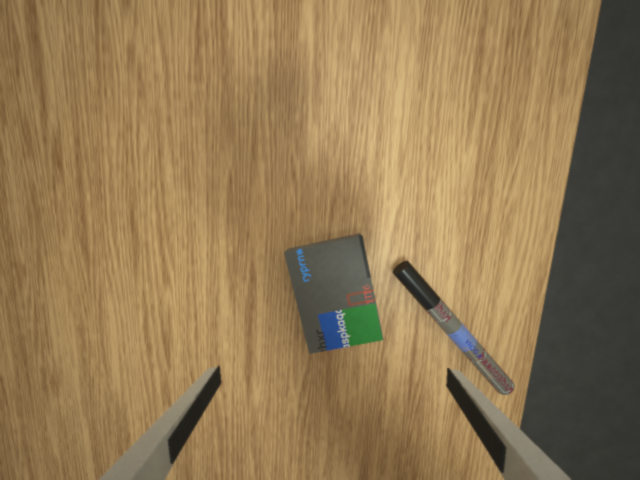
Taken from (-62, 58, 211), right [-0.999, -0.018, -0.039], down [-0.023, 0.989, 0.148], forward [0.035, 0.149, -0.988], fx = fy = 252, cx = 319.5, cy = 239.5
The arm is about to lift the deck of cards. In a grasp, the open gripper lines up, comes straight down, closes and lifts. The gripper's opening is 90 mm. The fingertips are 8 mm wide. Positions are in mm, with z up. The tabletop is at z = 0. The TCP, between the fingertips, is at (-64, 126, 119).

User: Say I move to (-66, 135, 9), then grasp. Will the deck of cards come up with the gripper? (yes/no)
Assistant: yes

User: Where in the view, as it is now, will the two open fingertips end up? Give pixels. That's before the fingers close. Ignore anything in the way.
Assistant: (278, 295) and (386, 295)

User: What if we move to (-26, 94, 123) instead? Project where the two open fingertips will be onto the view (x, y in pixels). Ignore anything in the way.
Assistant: (113, 300) and (354, 300)

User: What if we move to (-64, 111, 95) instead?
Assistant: (240, 313) and (426, 314)

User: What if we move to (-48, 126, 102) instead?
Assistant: (202, 349) and (393, 350)

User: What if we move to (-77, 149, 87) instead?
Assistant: (270, 374) and (440, 376)

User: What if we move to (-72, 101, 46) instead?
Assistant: (277, 268) and (412, 267)

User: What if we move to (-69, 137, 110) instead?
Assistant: (241, 383) and (446, 386)
